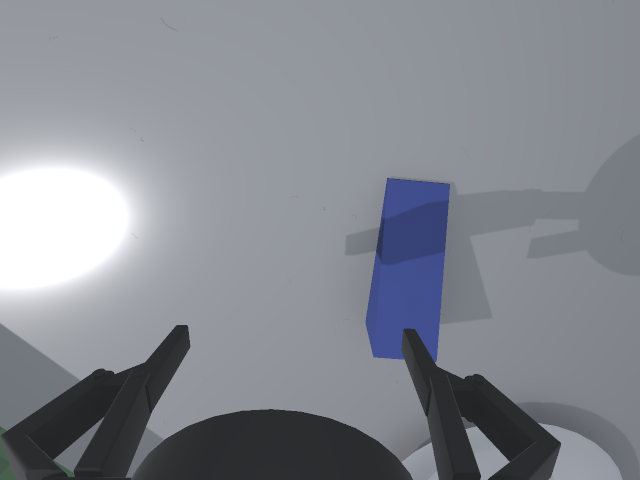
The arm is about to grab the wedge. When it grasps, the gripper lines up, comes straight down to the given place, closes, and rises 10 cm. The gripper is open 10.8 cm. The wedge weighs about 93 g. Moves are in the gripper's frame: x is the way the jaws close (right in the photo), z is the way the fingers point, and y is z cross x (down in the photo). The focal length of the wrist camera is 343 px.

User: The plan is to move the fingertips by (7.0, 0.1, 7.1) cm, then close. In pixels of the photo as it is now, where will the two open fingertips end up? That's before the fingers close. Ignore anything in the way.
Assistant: (325, 280) and (478, 282)

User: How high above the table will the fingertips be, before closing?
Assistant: 0.8 cm

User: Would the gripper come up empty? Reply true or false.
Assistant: false

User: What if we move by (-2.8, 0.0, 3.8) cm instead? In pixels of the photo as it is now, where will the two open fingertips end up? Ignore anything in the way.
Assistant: (165, 299) and (341, 302)

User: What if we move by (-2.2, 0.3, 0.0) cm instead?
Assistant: (147, 341) and (359, 344)
